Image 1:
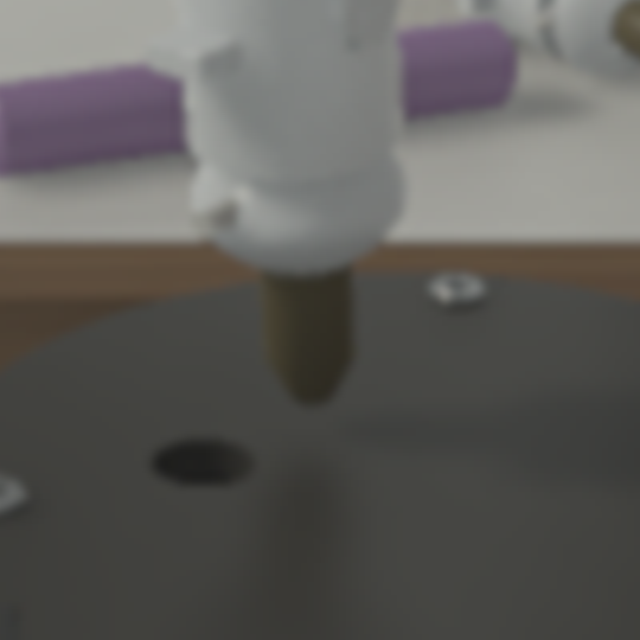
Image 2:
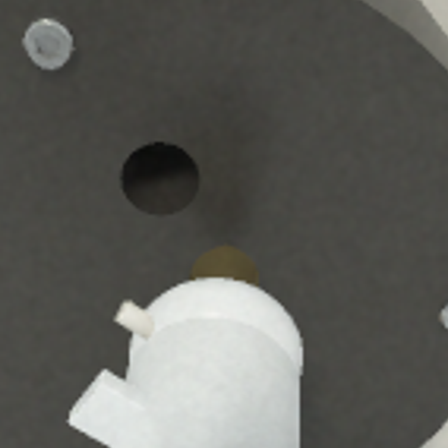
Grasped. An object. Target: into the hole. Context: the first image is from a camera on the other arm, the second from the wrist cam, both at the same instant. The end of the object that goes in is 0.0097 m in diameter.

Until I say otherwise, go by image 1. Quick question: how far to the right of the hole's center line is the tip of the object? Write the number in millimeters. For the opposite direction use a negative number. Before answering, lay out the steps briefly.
Leading end at (313, 395), hole at (203, 462)
Gap along the axis ≈ 4.1 mm
Pushed straight in, it lands at (312, 430)
Its miss has a component of 108.8 px right
Scale that way ≈ 9.5 px/mm
Offset = 108.8 / 9.5 = 11.5 mm
Answer: 11.5

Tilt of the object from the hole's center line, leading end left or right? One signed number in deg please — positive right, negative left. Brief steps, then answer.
Leading end at (313, 395)
30 mm back along its center line: (296, 137)
If it were straight, that would be at (317, 128)
The difference has a component of 21.3 px left
At about 9.92 px/mm, that's 21.3 / 9.92 = 2.1 mm
Its rear end leans asin(2.1 / 30) = 4° that way, so its leading end points right
Answer: 4

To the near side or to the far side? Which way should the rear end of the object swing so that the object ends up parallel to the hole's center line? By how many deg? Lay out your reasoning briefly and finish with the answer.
If it were straight, the object would be seen about 63° from end-on
It's seen about 59° from end-on
Its rear end leans 63 - 59 = 4° to the near side, so its leading end points to the far side
Answer: 4° to the far side

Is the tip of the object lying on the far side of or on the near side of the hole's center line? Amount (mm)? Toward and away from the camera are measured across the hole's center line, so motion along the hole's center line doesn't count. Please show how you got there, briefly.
Image 1: leading end at (313, 395), hole at (203, 462)
Image 2: leading end at (226, 259), hole at (160, 180)
Let g be the gap along the axis, d the offset away from image 1's camera, and s the offset to the right in image 1
s ≈ 11.5 mm
In image 1 it looks 7.1 mm out along the axis: 0.88 g + 0.47 d - 0.01 s = 7.1
In image 2 it looks 10.0 mm across the axis (right is positive): 0.98 d + 0.22 s = 10.0
Solving: g = 4.1 mm, d = 7.6 mm
Answer: 7.6 mm to the far side
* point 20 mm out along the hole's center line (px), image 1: (203, 286)
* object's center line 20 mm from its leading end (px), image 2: (217, 341)
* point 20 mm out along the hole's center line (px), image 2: (156, 265)
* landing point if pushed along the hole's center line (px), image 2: (226, 243)
